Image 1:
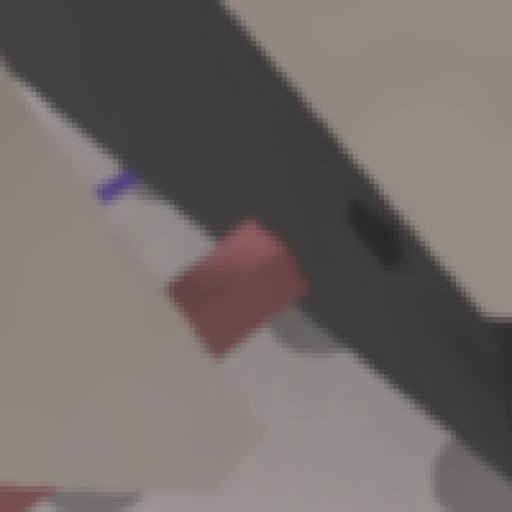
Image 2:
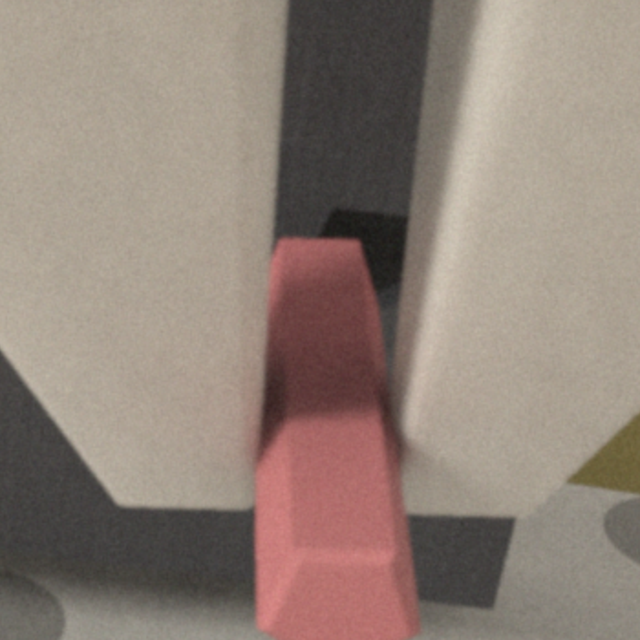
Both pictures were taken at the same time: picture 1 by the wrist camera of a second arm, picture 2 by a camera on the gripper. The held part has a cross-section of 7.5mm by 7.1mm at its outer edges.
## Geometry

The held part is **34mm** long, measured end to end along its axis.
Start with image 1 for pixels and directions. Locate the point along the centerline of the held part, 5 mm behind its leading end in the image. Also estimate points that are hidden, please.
(233, 293)
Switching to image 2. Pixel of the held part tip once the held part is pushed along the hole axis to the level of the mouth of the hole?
(313, 230)
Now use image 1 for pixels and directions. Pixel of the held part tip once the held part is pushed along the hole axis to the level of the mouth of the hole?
(347, 203)
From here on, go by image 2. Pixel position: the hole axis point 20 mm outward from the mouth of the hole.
(382, 423)
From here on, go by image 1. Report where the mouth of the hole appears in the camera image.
(379, 239)
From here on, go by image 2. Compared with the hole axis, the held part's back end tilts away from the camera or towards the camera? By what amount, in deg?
towards, 1°
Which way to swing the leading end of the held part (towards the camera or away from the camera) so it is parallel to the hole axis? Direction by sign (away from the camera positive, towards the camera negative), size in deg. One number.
-1
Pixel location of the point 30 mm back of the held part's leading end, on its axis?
(337, 562)
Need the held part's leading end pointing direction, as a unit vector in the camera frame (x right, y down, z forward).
[0.04, -0.49, 0.87]
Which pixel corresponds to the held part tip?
(316, 284)
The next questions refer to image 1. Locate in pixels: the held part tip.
(280, 257)
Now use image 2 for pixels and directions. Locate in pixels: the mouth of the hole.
(364, 262)
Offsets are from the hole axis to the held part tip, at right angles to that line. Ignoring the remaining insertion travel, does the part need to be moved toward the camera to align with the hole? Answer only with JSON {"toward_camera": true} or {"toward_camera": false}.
{"toward_camera": false}
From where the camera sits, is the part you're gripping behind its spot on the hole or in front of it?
In front
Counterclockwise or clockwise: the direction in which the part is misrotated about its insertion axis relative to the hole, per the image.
counterclockwise
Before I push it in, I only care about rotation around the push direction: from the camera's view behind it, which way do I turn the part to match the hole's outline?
Clockwise
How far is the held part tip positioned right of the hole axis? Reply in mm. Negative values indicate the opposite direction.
-3.1
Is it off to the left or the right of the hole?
left
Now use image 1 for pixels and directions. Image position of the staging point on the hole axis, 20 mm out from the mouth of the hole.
(195, 388)
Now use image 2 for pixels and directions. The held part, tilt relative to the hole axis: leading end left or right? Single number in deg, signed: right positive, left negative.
0
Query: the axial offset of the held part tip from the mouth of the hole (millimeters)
7.5 mm
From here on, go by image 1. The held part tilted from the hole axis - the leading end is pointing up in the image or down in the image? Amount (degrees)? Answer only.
down, 1°
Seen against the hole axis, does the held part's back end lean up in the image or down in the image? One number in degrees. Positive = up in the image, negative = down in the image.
1
